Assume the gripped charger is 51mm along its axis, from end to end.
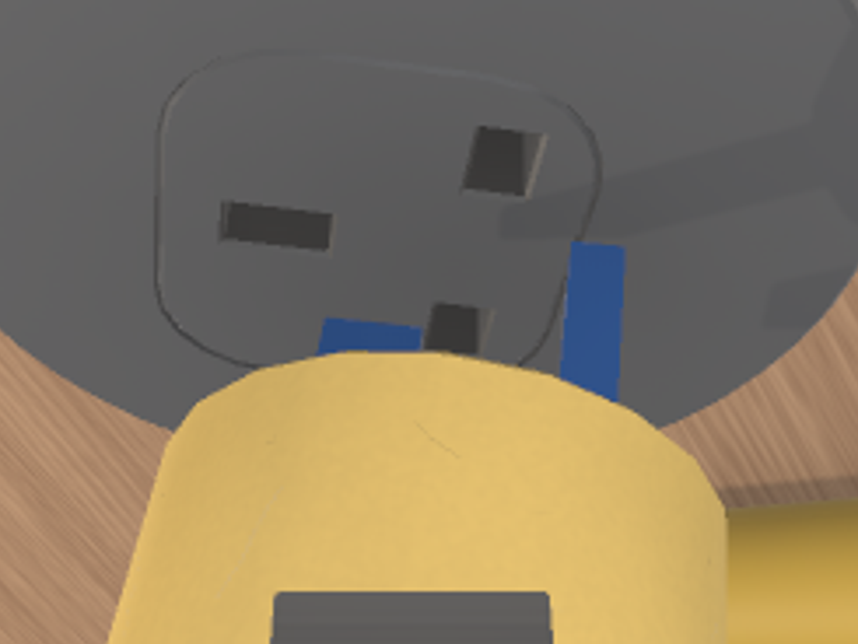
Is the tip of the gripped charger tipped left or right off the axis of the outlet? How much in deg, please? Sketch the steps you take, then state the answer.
Tip at [465, 342]
20 mm back along its center line: [435, 558]
If it were straight, that would be at [460, 562]
The difference has a component of 25.8 px left
At about 13.74 px/mm, that's 25.8 / 13.74 = 1.9 mm
Its back end leans asin(1.9 / 20) = 5° that way, so its tip points right
Final answer: right, 5°
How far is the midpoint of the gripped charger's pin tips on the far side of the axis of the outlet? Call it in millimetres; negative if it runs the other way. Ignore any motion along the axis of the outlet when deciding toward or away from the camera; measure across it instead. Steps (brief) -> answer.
Tip at [465, 342], outlet at [366, 241]
Gap along the axis ≈ 7.8 mm
Pushed straight in, it lands at [467, 270]
Its miss has a component of 23.8 px to the far side
Scale that way ≈ 7.66 px/mm
Offset = 23.8 / 7.66 = 3.1 mm
Final answer: 3.1
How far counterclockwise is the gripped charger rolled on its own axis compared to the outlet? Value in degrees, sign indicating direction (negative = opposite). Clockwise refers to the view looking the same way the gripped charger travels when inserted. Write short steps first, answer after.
Across its tip, its midline runs from [327, 327] to [606, 357]
Matched to the outlet, that would run from [327, 315] to [603, 369]
So it's rolled about 8° counterclockwise
Final answer: 8
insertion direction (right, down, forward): [0.04, -0.75, 0.66]
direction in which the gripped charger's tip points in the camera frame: [0.13, -0.74, 0.66]
